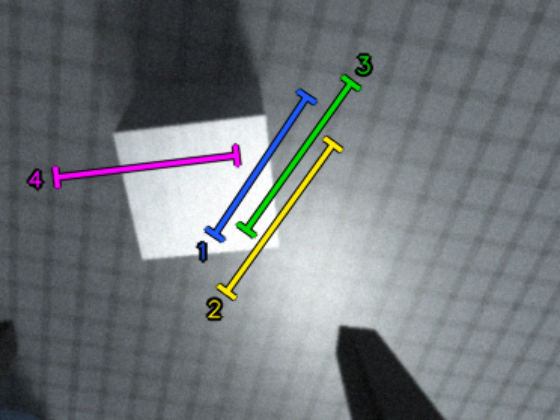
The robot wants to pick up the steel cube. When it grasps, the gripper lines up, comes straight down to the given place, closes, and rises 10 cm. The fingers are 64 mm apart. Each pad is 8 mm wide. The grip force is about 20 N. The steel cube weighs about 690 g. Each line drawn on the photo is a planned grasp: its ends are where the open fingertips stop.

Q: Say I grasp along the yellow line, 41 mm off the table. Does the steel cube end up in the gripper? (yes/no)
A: no
